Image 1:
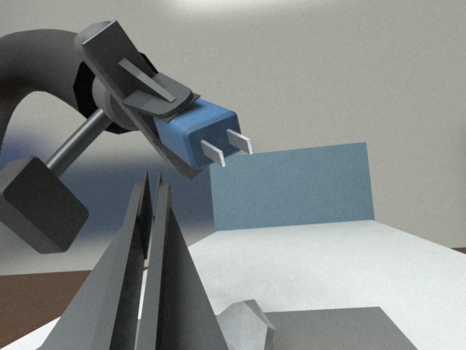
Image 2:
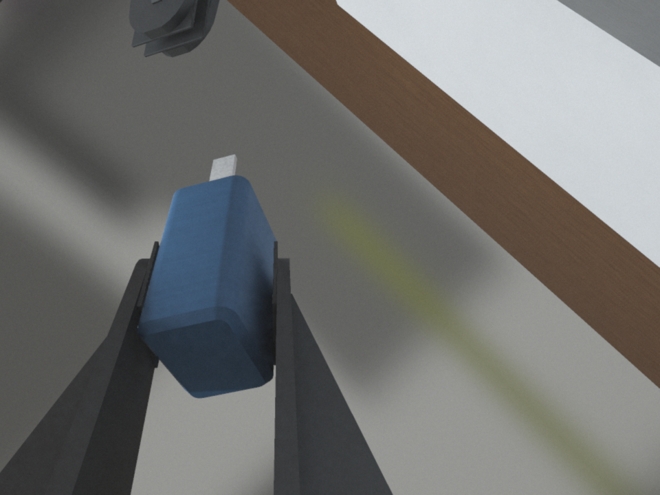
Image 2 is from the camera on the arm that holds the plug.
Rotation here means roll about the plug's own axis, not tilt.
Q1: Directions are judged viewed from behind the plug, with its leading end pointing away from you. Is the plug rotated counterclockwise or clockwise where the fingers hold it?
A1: Counterclockwise
